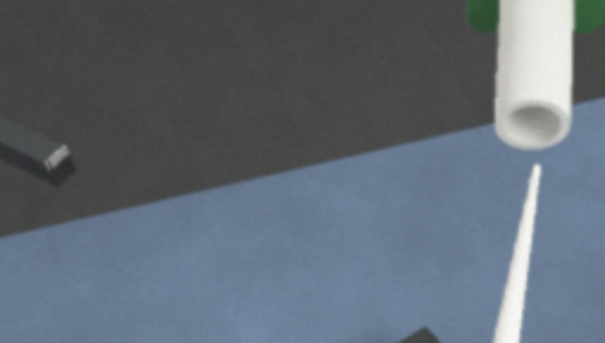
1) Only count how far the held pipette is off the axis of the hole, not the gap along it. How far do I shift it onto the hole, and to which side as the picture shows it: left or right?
1 mm to the left

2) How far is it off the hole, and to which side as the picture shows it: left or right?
1 mm to the right

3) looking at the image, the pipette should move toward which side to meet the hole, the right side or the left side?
the left side

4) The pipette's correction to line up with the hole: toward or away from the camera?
Toward

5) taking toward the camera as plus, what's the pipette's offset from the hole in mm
-3 mm

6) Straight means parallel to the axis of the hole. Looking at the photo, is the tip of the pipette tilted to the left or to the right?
To the right.

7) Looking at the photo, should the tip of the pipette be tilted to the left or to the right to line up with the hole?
To the left.
